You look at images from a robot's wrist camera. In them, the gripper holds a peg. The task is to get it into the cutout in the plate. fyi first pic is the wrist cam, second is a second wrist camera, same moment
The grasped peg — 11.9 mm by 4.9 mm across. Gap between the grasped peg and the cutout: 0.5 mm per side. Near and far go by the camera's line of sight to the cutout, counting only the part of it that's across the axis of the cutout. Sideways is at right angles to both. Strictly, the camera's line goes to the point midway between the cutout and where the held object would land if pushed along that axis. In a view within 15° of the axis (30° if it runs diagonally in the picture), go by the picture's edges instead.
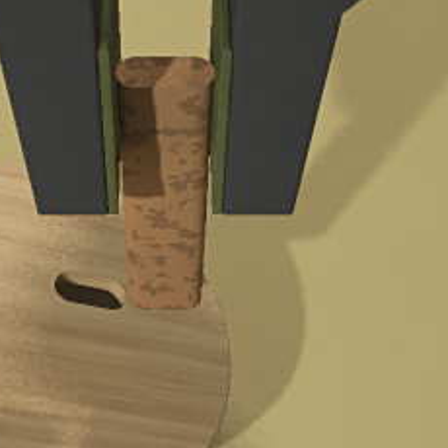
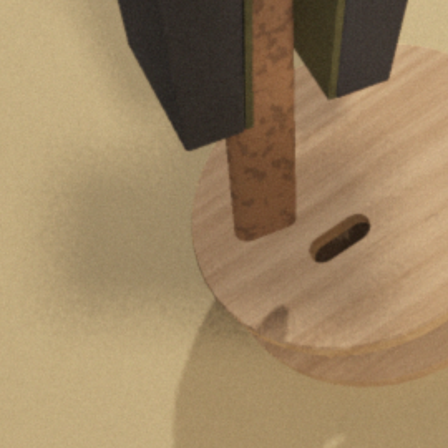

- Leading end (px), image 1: [165, 296]
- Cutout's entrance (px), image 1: [90, 290]
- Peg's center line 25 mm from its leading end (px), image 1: [165, 208]
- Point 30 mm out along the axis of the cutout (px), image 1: [153, 195]
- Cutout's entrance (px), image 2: [339, 238]
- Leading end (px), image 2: [265, 224]
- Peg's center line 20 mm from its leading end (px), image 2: [261, 146]
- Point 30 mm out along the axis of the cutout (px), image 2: [281, 152]
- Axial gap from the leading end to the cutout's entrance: 10.3 mm
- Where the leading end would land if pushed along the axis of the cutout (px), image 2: [285, 249]
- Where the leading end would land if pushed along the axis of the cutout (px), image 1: [143, 324]

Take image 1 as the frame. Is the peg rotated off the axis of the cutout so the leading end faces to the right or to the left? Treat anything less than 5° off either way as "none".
Right

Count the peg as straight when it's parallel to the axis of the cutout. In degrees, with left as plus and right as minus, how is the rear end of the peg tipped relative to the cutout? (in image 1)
+19°

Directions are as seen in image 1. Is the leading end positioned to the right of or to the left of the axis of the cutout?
Right

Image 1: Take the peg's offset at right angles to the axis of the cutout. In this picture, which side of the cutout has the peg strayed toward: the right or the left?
It has strayed toward the right.
